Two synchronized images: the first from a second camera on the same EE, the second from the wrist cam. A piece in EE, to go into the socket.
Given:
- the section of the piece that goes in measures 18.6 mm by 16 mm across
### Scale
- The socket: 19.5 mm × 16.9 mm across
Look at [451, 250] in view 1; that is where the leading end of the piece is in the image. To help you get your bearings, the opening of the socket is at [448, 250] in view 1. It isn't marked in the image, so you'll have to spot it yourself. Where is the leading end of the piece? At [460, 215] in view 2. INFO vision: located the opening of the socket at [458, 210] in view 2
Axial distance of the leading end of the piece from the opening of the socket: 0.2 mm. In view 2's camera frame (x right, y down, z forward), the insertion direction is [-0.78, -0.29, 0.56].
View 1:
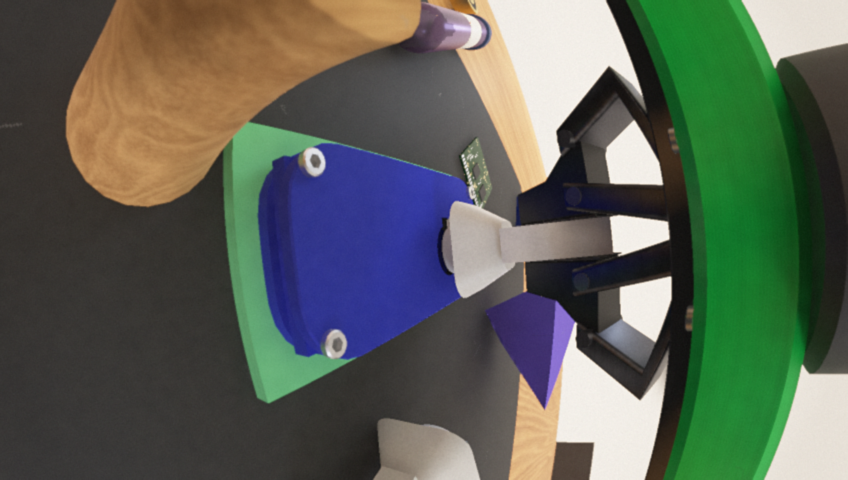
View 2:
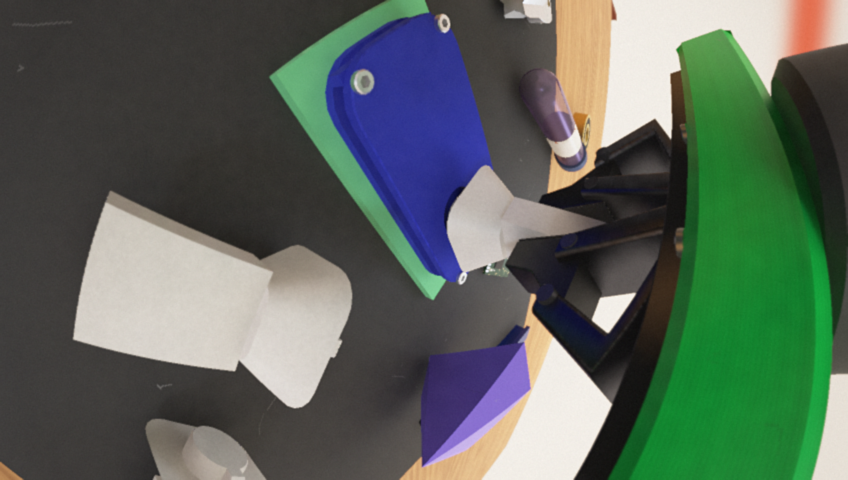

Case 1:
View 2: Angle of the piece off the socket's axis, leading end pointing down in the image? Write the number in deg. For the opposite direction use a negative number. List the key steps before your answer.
Leading end at [460, 215]
20 mm back along its center line: [511, 231]
If it were straight, that would be at [511, 231]
The difference has a component of 0.0 px down in the image
At about 3.09 px/mm, that's 0.0 / 3.09 = 0.0 mm
Its back end leans asin(0.0 / 20) = 0° that way
Answer: 0

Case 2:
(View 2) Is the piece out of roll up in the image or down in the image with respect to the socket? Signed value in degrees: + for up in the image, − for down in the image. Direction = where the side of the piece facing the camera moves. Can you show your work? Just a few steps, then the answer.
Across its leading end, its midline runs from [447, 233] to [472, 198]
Matched to the socket, that would run from [447, 234] to [471, 197]
So it's rolled about 2° up in the image
Answer: 2

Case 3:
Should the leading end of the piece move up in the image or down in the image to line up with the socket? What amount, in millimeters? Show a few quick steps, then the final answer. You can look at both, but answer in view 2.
Leading end at [460, 215], socket at [458, 210]
Gap along the axis ≈ 0.2 mm
Pushed straight in, it lands at [459, 215]
Its miss has a component of 4.5 px down in the image
Scale that way ≈ 2.86 px/mm
Offset = 4.5 / 2.86 = 1.6 mm
Answer: 1.6 mm up

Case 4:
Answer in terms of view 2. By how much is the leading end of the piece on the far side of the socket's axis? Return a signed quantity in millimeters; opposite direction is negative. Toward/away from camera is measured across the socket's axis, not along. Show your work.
View 2: leading end at [460, 215], socket at [458, 210]
View 1: leading end at [451, 250], socket at [448, 250]
Let g be the gap along the axis, d the offset away from view 2's camera, and s the offset downward in view 2
s ≈ 1.6 mm
In view 2 it looks 1.2 mm out along the axis: 0.87 g + 0.5 d = 1.2
In view 1 it looks 0.0 mm across the axis (down is positive): -0.59 d + 0.81 s = 0.0
Solving: g = 0.1 mm, d = 2.2 mm
Answer: 2.2
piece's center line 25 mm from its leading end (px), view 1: [524, 243]
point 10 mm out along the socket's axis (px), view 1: [476, 247]
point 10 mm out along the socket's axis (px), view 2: [483, 217]
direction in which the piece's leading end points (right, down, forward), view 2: [-0.78, -0.29, 0.56]
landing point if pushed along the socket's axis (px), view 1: [451, 250]

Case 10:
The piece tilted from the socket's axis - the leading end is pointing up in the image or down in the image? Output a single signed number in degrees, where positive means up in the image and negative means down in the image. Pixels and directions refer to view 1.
0
